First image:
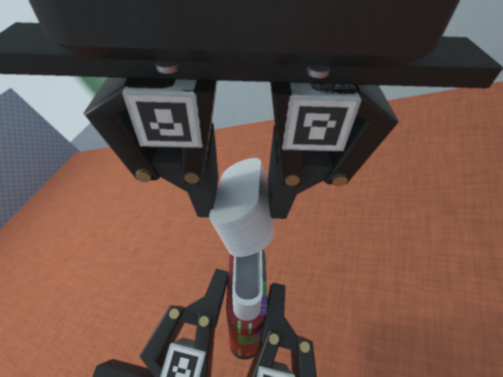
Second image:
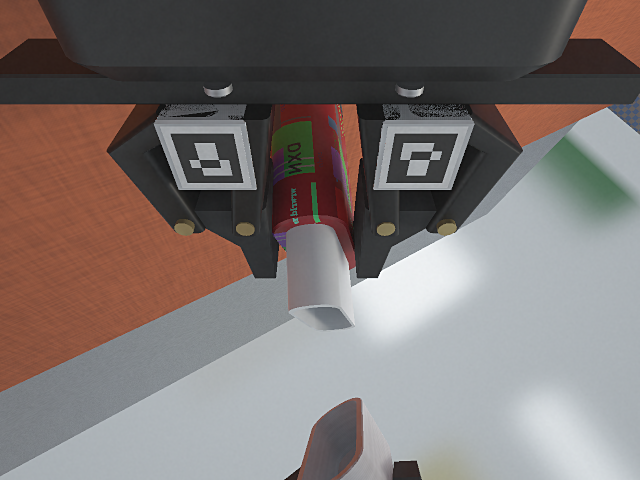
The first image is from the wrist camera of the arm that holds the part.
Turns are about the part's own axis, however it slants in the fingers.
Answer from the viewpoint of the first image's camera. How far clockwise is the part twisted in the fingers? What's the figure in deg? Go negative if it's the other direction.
4
